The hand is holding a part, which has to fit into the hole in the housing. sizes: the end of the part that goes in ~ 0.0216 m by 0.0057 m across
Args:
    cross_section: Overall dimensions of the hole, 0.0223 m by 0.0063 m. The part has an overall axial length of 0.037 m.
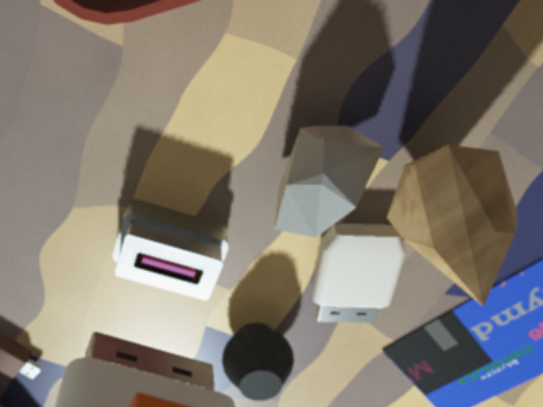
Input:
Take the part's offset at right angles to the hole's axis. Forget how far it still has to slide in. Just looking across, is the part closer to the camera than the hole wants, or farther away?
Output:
closer
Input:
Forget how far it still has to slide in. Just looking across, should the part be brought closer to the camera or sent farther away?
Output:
farther away
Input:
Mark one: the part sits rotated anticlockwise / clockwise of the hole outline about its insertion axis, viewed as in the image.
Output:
clockwise
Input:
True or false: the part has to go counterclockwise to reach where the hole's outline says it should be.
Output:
True.
